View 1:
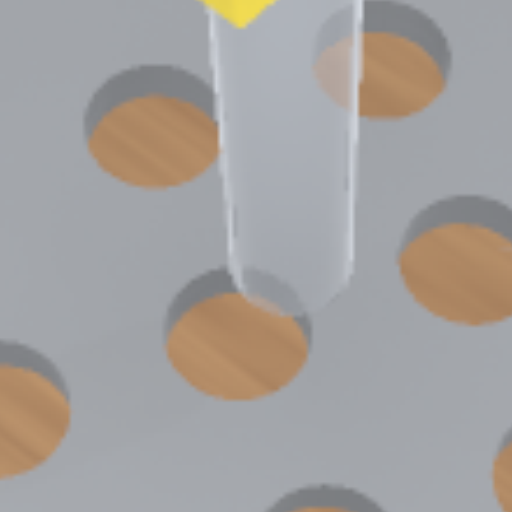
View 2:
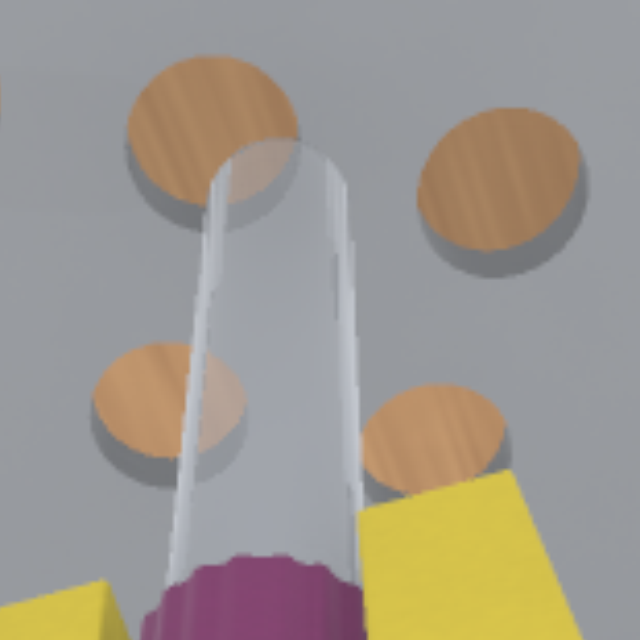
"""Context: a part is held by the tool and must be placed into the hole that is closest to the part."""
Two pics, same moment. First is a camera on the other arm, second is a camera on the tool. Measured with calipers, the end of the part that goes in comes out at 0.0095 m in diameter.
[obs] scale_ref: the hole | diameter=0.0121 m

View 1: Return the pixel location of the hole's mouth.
[237, 332]

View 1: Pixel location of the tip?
[291, 267]

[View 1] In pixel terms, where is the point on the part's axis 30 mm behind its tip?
[285, 30]

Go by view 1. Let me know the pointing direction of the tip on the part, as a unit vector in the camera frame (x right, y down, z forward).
[0.02, 0.32, 0.95]

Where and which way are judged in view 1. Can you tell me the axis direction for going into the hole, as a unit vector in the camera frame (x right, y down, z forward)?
[-0.04, 0.32, 0.95]

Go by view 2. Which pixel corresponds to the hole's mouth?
[212, 146]

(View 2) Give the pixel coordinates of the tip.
[278, 206]

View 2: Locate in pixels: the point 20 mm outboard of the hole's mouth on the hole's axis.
[216, 273]

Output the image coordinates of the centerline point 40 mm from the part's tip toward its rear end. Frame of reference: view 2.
[269, 512]

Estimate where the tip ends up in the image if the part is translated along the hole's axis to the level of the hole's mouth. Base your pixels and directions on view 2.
[274, 157]

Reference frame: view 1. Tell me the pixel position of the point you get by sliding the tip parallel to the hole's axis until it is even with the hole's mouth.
[287, 317]

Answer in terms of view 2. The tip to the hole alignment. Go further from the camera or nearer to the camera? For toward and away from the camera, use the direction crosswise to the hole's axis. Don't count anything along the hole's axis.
nearer

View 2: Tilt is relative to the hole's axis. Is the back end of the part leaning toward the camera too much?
Yes

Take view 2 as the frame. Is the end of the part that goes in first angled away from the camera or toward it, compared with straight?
away

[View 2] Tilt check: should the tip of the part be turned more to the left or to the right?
left

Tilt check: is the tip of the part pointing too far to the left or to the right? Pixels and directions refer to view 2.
right
